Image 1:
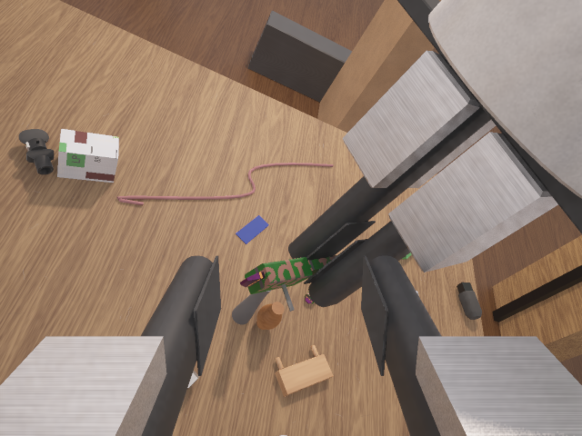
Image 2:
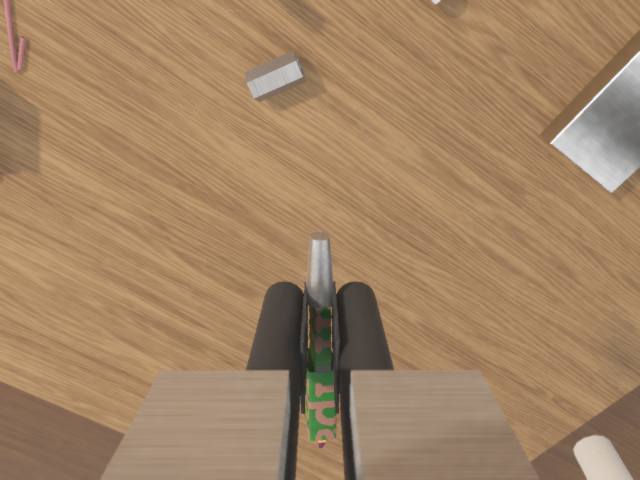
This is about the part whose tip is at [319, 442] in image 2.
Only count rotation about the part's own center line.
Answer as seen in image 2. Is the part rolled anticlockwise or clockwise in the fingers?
anticlockwise

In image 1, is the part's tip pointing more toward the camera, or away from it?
toward
